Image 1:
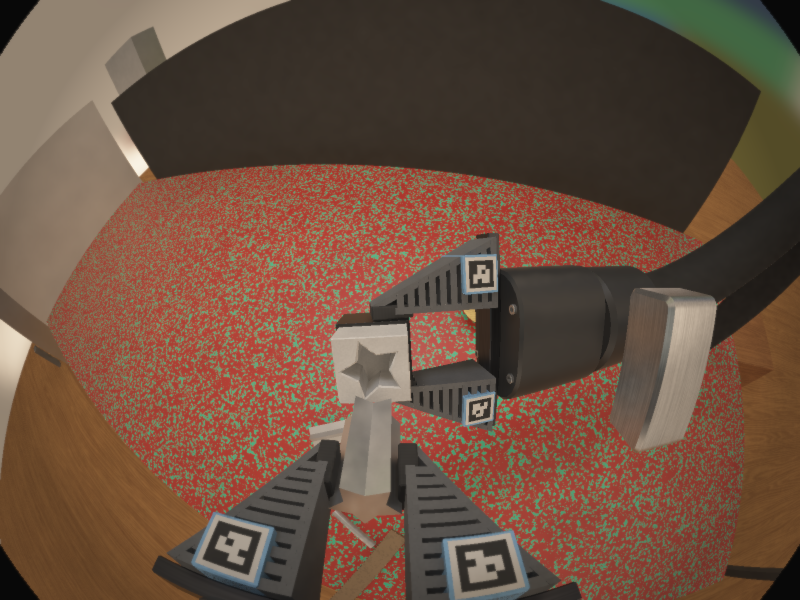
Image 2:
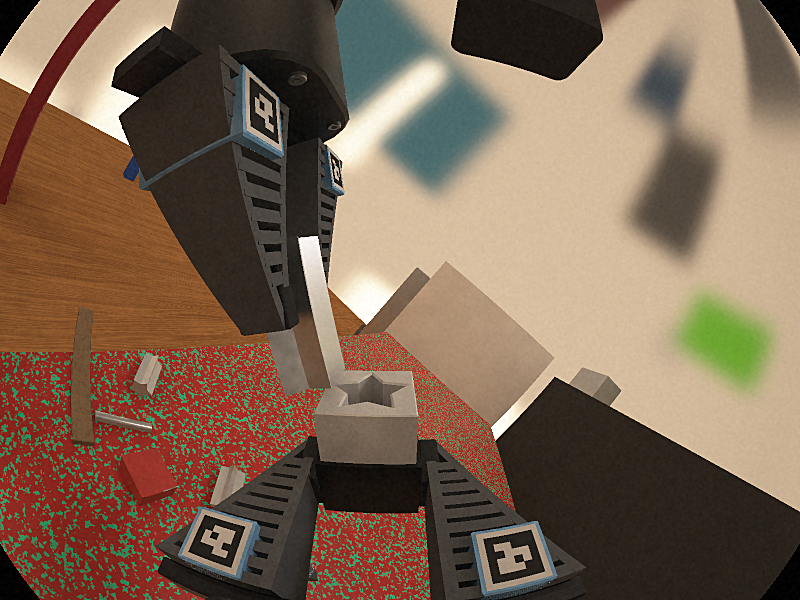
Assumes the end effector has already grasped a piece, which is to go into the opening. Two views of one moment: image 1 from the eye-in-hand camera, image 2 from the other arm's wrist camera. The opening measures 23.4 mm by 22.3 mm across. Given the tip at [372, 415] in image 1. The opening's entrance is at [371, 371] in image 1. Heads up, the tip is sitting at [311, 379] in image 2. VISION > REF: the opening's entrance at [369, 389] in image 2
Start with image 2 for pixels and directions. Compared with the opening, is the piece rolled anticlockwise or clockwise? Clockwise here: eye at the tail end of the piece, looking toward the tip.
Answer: Anticlockwise
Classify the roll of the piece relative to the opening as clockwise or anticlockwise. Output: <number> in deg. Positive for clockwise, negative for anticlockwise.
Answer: -10
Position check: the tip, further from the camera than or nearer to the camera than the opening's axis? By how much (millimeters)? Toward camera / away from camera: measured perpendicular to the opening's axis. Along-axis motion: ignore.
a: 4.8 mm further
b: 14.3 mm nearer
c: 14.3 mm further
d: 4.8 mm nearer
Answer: a
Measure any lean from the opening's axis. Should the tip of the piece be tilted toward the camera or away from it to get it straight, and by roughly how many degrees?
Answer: Away from the camera, 2°
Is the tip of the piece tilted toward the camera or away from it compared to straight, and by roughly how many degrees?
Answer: Toward the camera, 2°
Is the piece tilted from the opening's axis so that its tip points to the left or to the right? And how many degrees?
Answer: Right, 10°
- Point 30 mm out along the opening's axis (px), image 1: [363, 410]
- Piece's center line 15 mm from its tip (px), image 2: [299, 335]
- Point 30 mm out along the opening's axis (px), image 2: [367, 293]
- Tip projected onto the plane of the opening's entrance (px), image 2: [312, 385]
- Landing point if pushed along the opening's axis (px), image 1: [373, 412]
